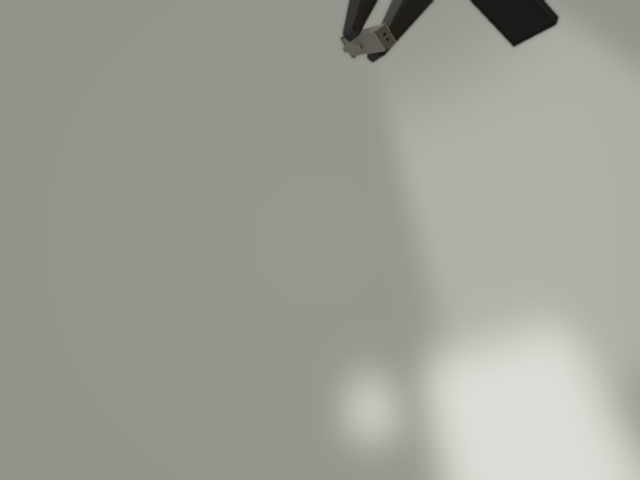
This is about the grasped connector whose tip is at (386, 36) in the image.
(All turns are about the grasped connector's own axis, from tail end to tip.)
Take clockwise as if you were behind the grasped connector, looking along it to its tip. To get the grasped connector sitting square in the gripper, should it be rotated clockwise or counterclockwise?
Clockwise
